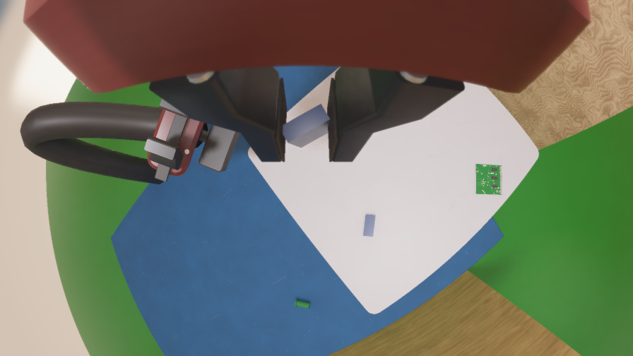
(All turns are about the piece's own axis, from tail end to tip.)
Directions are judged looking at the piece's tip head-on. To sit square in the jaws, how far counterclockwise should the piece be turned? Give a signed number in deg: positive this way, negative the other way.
29
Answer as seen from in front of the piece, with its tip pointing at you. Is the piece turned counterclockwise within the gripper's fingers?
No
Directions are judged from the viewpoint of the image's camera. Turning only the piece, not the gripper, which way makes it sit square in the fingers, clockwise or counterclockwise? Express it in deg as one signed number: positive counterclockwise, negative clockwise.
-29
